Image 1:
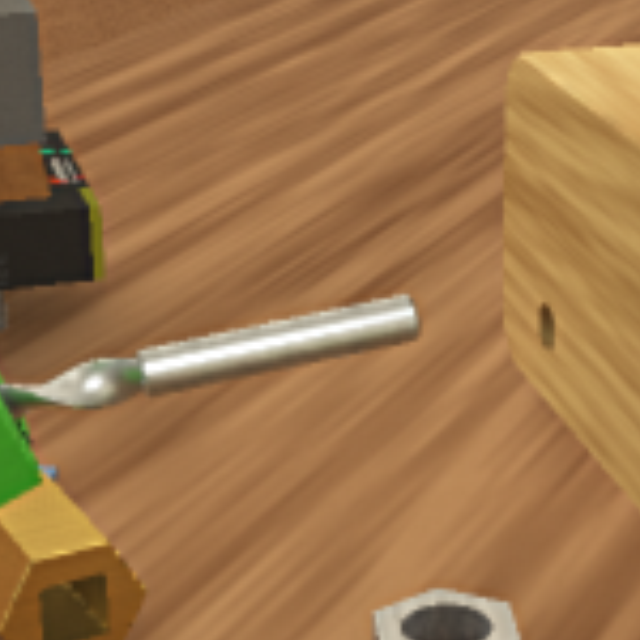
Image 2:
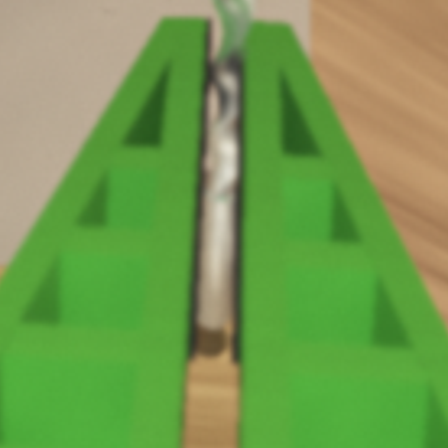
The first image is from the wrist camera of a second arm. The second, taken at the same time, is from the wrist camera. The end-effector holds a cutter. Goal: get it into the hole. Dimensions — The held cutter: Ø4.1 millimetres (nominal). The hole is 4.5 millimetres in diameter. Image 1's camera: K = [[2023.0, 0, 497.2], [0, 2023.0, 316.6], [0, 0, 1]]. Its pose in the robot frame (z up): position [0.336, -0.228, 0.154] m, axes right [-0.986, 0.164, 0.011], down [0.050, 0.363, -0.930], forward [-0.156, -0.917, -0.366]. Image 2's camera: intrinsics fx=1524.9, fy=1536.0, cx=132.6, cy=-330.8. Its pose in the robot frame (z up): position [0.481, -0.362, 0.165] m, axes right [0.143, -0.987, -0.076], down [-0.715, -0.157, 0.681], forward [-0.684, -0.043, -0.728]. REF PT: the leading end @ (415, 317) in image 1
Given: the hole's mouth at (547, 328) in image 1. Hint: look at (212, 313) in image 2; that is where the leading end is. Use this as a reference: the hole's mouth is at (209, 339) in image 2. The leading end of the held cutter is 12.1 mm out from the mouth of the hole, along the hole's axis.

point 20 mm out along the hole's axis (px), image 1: (326, 352)
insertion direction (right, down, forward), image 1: [0.95, -0.10, 0.29]
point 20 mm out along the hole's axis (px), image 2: (214, 258)
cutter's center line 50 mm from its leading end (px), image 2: (233, 9)
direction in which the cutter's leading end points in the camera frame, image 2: [-0.01, 0.80, 0.60]
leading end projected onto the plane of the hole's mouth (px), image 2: (209, 359)
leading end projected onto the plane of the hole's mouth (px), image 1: (547, 302)
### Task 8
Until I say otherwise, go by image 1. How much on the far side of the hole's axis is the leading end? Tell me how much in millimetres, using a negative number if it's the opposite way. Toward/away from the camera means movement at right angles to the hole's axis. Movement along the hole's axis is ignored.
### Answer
-0.8
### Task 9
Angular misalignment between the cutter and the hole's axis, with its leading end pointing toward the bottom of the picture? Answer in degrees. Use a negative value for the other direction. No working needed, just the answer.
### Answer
-6
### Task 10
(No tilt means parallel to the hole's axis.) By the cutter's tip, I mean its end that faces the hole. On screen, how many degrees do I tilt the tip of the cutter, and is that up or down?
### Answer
6°, down
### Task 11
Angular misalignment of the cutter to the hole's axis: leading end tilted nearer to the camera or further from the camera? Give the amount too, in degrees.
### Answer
nearer, 3°
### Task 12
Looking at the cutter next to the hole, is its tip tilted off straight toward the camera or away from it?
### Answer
Its tip is tilted off toward the camera.
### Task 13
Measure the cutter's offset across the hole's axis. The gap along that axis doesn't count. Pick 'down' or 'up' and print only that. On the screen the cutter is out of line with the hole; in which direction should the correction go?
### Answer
down
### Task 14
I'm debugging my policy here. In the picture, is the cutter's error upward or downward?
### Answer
Upward
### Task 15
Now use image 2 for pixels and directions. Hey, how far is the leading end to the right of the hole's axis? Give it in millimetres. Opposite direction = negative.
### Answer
0.2
